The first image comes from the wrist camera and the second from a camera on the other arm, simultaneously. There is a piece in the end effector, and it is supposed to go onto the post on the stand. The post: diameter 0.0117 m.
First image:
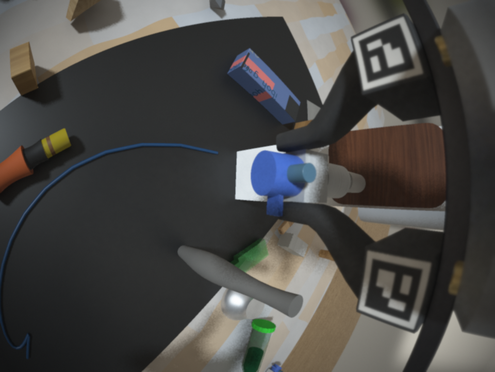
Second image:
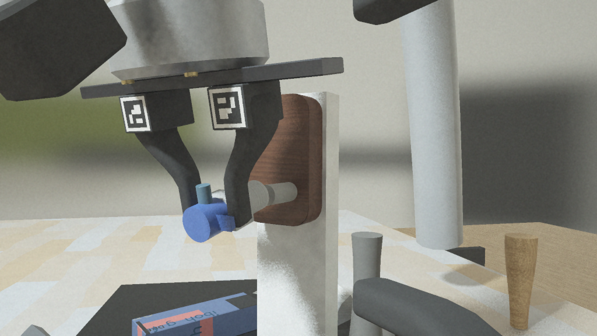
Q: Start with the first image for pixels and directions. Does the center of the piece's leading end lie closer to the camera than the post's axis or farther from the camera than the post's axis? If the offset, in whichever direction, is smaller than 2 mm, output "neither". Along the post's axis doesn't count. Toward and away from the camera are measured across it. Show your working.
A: The first image: leading end at (337, 181), post at (342, 181)
The second image: leading end at (256, 194), post at (266, 195)
Let g be the gap along the axis, d the offset away from the first image's camera, and s the offset downward in the first image
s ≈ 0.7 mm
In the first image it looks 2.5 mm out along the axis: 0.39 g + 0.92 d - 0.01 s = 2.5
In the second image it looks 4.9 mm out along the axis: 0.58 g + 0.26 d - 0.77 s = 4.9
Solving: g = 10.1 mm, d = -1.5 mm
So: neither
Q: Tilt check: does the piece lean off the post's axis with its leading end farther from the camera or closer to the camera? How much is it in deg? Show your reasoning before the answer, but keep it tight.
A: If it were straight, the piece would be seen about 24° from end-on
It's seen about 36° from end-on
Its back end leans 36 - 24 = 12° farther from the camera, so its leading end points closer to the camera
So: 12° closer
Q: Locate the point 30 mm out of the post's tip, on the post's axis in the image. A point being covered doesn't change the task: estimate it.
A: (315, 177)
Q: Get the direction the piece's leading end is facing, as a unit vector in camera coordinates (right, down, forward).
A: [0.86, 0.06, 0.50]
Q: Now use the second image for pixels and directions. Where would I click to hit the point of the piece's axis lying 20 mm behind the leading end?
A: (232, 206)
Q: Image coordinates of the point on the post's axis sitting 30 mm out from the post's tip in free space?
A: (231, 200)
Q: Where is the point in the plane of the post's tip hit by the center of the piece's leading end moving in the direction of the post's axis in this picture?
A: (267, 192)
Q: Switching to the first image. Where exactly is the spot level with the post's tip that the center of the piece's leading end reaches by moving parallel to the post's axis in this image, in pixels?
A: (345, 182)
